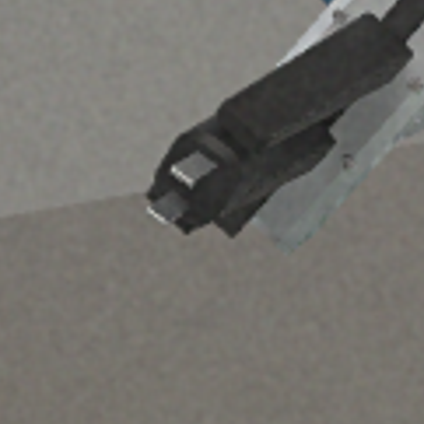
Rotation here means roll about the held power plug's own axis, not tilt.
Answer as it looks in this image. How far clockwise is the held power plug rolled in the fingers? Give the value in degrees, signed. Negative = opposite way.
-8
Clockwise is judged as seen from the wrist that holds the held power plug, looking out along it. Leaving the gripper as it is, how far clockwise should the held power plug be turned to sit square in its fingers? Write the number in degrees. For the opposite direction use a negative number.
-8
